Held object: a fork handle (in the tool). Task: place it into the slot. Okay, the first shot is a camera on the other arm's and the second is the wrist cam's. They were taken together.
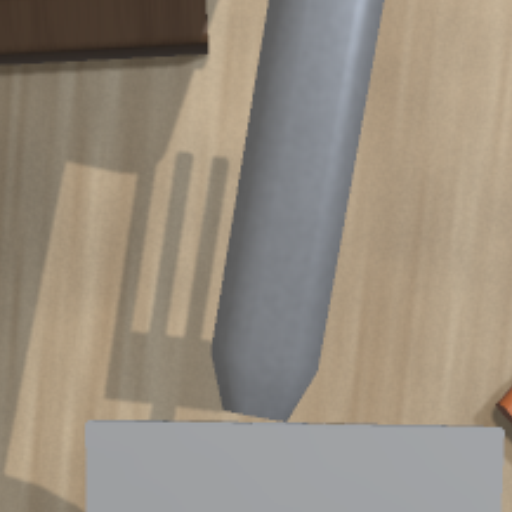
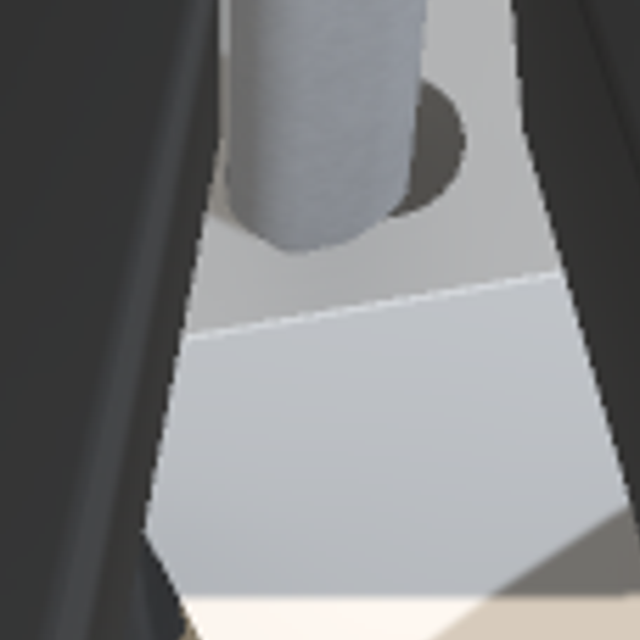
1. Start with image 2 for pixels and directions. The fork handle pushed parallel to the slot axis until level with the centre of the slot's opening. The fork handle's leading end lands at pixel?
(317, 222)

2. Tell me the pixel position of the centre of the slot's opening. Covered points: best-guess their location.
(352, 150)

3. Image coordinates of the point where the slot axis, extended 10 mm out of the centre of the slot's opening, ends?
(321, 53)

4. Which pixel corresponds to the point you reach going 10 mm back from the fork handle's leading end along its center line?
(320, 123)

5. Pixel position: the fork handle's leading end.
(315, 217)

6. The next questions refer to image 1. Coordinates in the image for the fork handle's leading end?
(255, 416)

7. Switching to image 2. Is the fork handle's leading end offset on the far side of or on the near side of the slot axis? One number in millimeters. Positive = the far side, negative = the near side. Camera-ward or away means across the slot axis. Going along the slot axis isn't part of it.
-2.8

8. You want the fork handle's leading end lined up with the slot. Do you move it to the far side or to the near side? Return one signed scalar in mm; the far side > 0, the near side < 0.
2.8

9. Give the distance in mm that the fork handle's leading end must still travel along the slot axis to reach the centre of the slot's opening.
0.5 mm

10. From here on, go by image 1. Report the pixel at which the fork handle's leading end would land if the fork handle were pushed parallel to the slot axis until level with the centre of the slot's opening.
(254, 422)

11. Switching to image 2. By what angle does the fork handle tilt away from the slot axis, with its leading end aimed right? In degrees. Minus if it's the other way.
-9

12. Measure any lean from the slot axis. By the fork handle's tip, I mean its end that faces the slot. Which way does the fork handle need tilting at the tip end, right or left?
Right

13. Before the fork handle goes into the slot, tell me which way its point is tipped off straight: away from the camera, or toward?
Away

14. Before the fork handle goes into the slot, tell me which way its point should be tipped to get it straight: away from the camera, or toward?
Toward

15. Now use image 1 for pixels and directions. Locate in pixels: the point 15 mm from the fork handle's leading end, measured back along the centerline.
(290, 207)

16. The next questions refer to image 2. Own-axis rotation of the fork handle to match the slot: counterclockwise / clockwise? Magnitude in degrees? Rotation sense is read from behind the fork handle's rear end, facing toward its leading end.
7° clockwise

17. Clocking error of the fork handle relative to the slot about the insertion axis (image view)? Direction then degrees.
CCW 7 deg

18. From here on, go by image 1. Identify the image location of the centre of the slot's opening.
(280, 423)

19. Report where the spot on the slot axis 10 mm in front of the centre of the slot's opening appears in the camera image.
(282, 286)

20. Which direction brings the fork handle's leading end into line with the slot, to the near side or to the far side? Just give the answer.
Far side

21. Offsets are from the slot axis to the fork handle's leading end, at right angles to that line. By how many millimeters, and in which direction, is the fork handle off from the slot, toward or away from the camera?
3.2 mm toward the camera
